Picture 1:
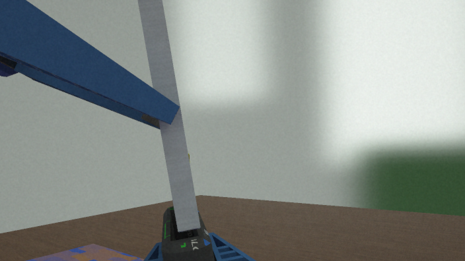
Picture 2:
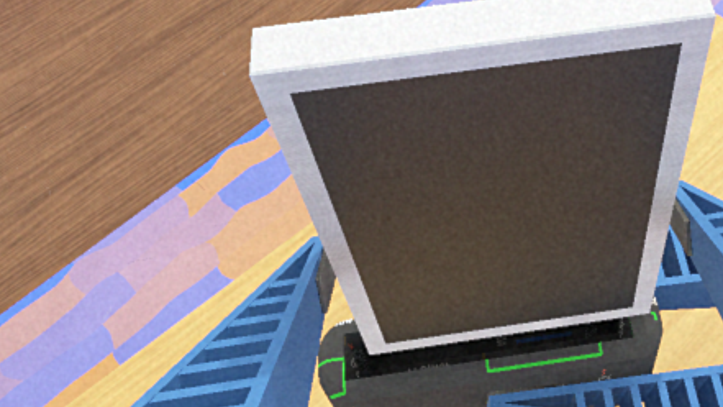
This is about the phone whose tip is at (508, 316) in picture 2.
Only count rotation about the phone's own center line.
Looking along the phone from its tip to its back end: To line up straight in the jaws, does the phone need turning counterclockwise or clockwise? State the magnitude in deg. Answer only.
0°

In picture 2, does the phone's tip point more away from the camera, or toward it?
away
